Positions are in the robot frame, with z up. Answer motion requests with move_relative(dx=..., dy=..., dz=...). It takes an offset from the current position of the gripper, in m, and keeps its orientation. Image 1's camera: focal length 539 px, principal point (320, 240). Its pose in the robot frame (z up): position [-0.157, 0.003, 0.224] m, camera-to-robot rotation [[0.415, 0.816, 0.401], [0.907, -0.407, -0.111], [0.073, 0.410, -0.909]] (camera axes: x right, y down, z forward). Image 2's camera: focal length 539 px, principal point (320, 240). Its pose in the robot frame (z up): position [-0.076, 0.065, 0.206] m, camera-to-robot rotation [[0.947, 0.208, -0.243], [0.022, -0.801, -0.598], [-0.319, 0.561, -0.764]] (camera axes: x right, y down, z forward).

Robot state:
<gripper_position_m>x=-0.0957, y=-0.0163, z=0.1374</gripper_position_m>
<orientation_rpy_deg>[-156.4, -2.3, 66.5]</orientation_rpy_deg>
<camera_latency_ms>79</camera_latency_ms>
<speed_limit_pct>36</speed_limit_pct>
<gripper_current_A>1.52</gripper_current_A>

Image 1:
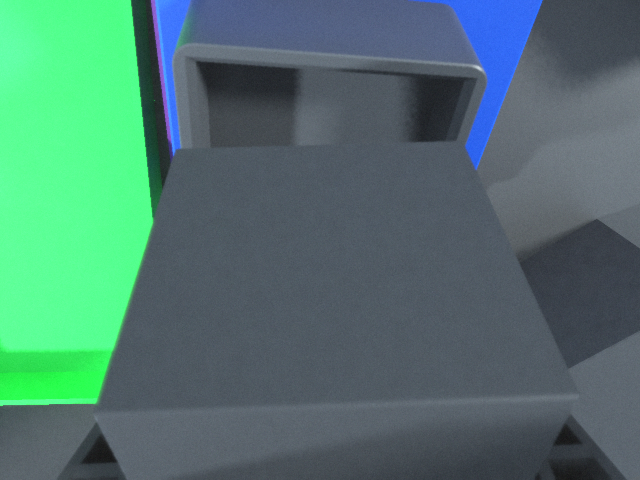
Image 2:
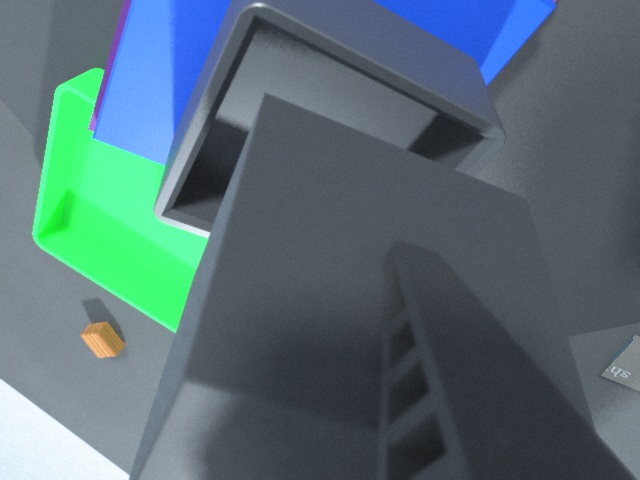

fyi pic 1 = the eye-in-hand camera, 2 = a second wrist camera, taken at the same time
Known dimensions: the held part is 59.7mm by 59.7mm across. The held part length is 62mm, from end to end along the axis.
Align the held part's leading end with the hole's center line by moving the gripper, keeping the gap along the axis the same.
move_relative(dx=-0.0052, dy=0.0028, dz=0.0024)
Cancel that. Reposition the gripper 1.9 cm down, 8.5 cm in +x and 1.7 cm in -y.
move_relative(dx=0.0850, dy=-0.0170, dz=-0.0190)
